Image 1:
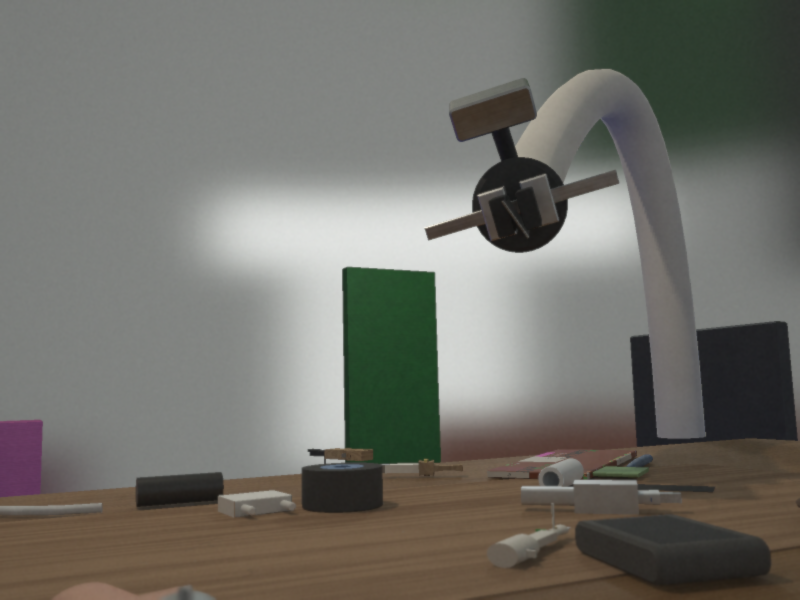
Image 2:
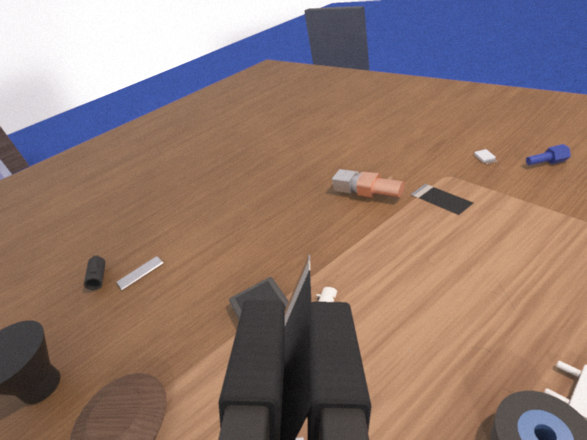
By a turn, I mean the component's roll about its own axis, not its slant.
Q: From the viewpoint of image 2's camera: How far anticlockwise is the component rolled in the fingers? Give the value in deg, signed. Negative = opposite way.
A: -19
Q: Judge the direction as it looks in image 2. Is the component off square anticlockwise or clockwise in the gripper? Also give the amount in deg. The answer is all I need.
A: Clockwise, 19°
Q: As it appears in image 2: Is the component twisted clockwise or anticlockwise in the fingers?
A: Clockwise
